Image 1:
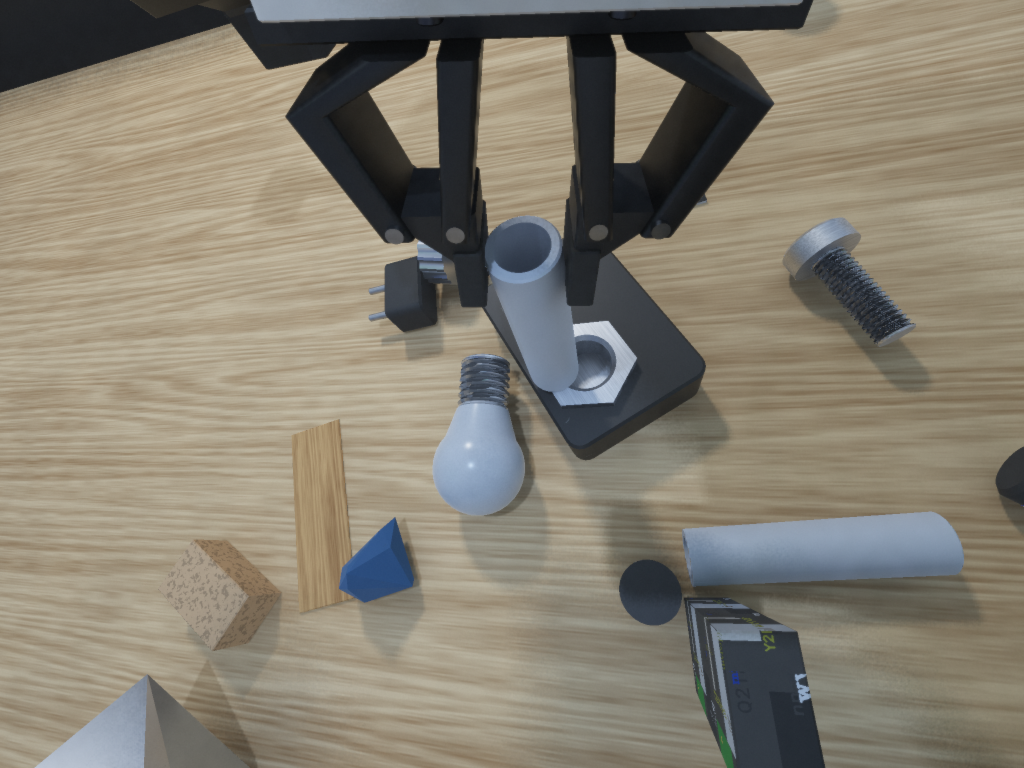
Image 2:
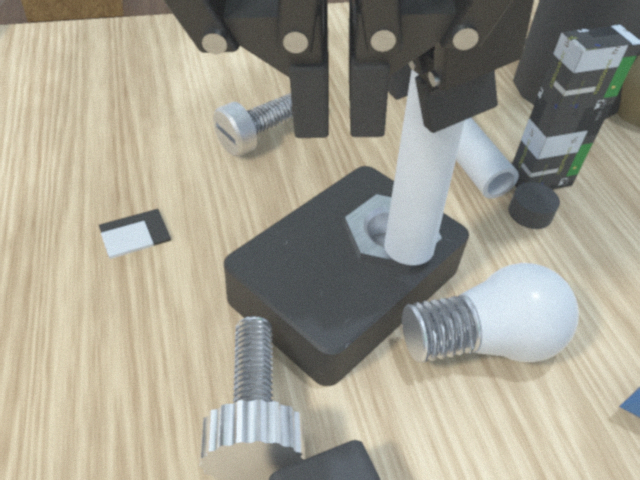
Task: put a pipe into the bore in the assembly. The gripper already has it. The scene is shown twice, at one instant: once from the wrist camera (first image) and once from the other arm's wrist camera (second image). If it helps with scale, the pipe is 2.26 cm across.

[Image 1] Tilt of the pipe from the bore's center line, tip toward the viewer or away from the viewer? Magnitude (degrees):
1° away

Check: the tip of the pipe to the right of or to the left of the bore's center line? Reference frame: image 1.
Left

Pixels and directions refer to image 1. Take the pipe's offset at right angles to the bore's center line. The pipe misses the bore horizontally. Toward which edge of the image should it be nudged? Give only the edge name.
right

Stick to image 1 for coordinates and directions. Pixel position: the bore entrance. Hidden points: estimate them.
(584,362)

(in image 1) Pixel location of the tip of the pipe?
(554,368)

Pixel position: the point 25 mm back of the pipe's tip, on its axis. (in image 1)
(548,346)

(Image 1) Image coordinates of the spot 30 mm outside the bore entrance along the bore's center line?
(576,333)

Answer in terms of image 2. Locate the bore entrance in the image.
(393,227)

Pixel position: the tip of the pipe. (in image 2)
(409,247)

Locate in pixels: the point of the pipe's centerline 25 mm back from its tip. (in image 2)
(417,205)

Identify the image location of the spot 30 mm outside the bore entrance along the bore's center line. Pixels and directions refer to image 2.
(403,179)

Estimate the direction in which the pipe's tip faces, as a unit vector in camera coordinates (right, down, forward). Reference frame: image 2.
[-0.04, 0.72, 0.69]

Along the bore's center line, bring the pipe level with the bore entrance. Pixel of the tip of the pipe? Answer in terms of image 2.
(408,248)

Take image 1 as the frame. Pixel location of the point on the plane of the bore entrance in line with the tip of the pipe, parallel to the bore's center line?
(554,369)

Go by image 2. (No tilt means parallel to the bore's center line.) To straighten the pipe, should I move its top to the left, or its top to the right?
Top to the right

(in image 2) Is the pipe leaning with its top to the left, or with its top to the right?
Top to the left
